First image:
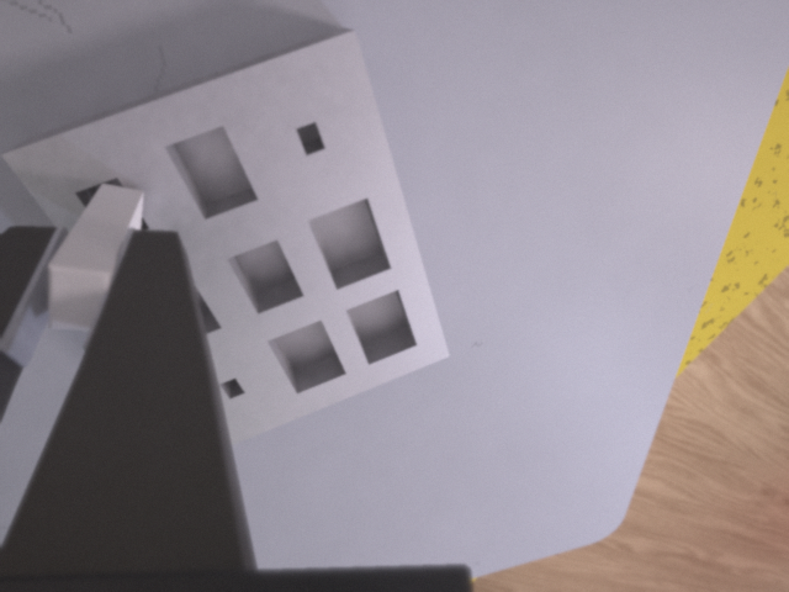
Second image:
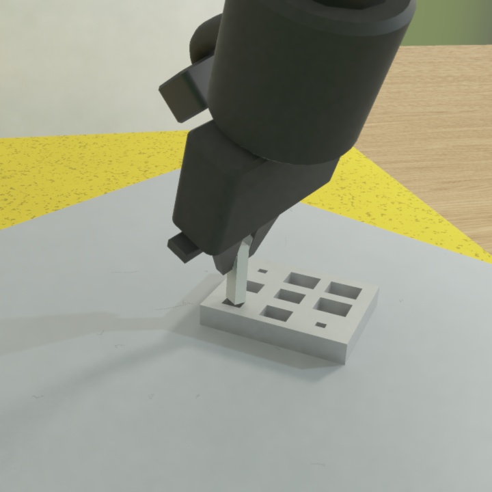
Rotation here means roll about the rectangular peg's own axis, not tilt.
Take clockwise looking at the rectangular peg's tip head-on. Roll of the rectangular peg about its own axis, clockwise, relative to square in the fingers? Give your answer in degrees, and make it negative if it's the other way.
-14
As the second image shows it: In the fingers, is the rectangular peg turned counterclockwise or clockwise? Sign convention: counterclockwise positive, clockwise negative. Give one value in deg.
-14
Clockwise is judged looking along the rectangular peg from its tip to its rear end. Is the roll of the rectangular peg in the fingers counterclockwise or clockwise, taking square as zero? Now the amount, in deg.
14 degrees counterclockwise
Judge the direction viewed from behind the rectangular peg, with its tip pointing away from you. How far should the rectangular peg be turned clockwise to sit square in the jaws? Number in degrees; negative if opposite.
-14
